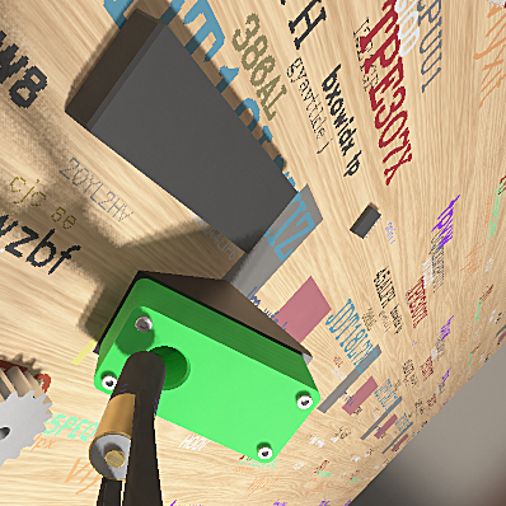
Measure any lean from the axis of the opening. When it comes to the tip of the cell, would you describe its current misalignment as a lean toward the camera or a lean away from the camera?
Away
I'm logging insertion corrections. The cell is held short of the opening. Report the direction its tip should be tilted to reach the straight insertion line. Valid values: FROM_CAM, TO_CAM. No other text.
TO_CAM
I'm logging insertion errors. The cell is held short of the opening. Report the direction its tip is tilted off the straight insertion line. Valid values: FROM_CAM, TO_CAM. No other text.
FROM_CAM
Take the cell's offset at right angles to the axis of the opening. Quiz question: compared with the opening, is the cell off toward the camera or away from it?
Toward it
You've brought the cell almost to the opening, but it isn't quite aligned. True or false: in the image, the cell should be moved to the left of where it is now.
False
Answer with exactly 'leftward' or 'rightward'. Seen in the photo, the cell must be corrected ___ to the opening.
rightward
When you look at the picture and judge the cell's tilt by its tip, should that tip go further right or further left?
The tip should go further left.
